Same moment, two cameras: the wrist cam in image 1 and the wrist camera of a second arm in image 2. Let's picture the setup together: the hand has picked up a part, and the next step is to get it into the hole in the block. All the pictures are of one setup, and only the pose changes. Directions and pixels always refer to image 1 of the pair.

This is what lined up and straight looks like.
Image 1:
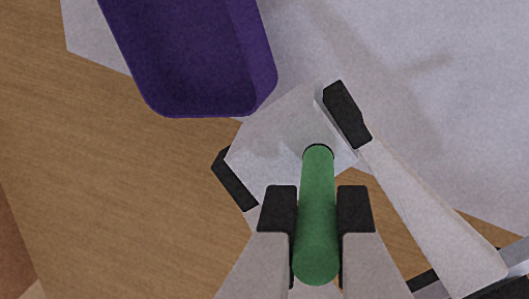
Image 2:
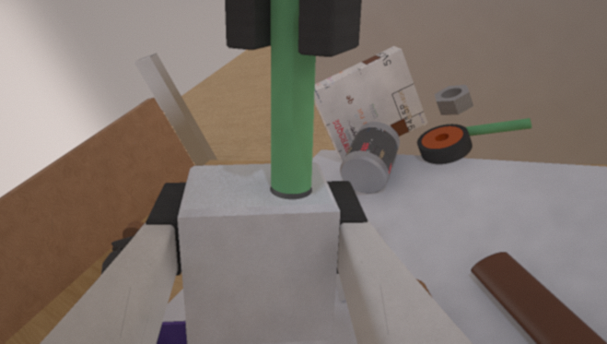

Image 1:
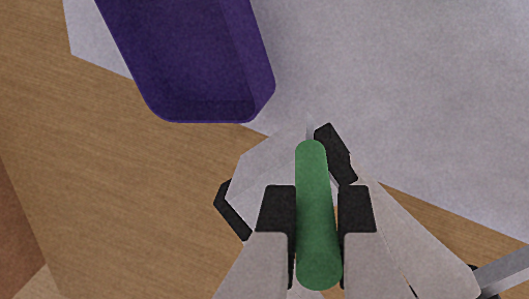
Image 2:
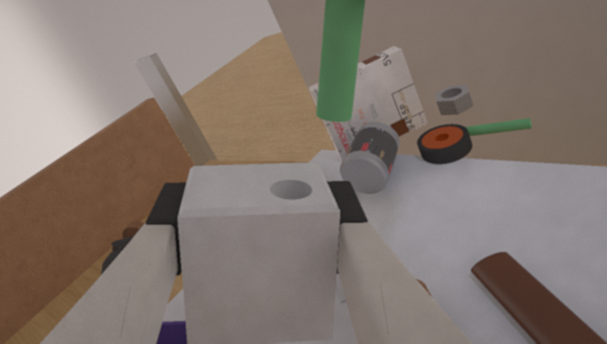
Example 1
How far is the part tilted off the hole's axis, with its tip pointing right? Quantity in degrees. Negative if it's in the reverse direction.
-3

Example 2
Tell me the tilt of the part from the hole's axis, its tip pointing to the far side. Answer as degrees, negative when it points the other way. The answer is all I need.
-1

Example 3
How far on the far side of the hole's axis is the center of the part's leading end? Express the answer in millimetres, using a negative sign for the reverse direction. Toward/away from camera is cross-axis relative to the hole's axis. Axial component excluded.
-21.3
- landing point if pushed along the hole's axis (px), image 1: (311, 137)

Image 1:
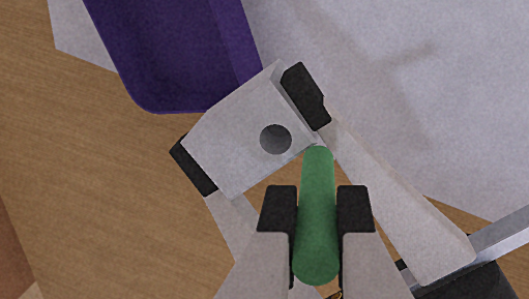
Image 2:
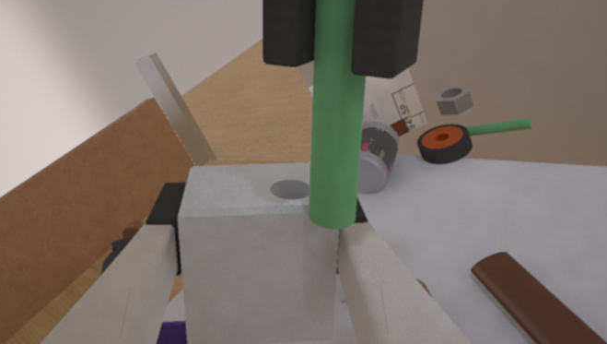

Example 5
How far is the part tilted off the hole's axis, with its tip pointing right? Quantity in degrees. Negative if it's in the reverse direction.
0

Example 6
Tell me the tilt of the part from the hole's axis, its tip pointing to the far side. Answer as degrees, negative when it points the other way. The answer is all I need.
0

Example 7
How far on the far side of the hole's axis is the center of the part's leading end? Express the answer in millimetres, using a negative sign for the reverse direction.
4.0

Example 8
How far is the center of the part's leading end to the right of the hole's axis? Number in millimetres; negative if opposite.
13.2
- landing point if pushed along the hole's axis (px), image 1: (318, 159)
